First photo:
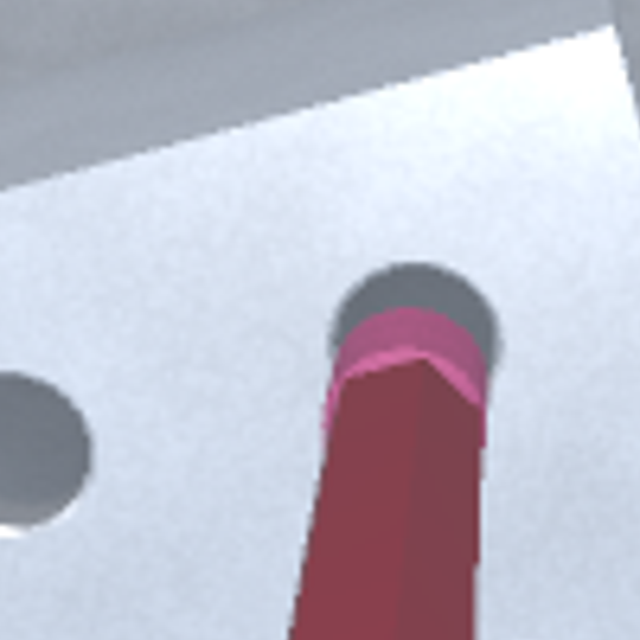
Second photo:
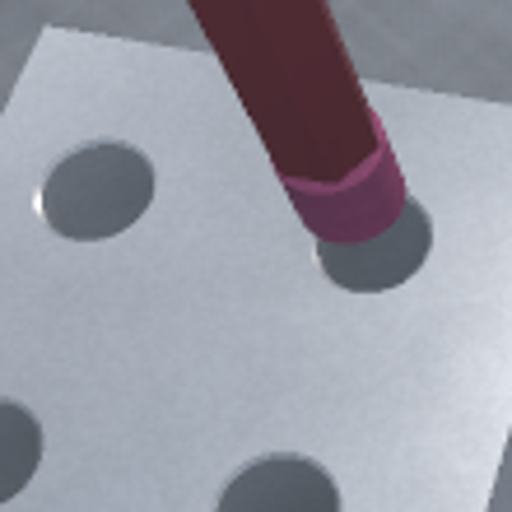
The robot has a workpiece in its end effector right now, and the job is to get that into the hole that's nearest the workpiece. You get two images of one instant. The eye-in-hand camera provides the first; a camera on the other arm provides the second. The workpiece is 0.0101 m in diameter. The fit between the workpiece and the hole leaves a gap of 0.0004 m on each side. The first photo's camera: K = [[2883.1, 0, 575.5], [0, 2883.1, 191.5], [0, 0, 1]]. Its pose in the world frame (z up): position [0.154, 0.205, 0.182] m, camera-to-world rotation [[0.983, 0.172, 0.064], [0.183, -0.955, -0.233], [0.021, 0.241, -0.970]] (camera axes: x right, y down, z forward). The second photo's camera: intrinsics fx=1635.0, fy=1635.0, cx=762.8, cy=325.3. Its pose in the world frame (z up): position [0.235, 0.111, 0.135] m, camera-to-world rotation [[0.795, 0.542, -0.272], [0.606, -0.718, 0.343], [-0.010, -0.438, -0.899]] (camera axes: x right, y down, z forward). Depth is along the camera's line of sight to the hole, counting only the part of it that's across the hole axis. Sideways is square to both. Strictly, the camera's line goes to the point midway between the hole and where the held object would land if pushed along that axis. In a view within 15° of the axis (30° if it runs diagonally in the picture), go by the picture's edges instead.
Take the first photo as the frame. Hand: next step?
It's lined up and straight, so guide it straight in.
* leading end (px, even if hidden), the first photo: [410, 378]
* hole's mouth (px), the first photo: [415, 346]
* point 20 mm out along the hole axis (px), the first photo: [404, 444]
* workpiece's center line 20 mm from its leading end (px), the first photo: [397, 484]
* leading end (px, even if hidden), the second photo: [354, 201]
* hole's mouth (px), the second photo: [372, 239]
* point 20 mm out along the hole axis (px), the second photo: [319, 125]
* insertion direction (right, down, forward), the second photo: [0.01, 0.44, 0.90]
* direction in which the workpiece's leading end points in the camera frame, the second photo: [0.01, 0.44, 0.90]
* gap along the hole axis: 7.1 mm
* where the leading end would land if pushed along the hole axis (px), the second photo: [371, 238]
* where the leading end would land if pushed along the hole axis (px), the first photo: [414, 346]
